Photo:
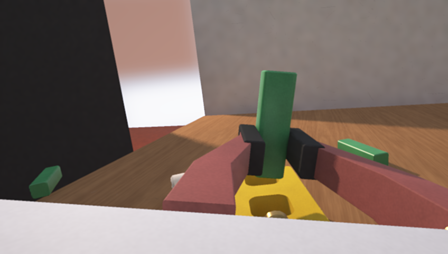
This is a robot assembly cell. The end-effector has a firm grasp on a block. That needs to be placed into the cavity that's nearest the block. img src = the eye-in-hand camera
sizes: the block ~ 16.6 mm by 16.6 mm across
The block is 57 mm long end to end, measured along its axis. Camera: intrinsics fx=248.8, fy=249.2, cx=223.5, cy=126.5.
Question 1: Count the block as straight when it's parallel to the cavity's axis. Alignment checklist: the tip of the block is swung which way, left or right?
left
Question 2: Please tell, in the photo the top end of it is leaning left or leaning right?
right
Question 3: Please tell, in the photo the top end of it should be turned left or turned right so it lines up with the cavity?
left
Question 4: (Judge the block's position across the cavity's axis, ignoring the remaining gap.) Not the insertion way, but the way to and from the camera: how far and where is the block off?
4.3 mm too far from the camera
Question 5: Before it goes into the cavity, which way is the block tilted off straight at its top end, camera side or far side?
Far side
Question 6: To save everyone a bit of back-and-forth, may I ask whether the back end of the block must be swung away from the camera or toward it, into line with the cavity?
Toward
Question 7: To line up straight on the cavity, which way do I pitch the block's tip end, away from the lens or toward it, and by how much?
Away from the lens, 2°
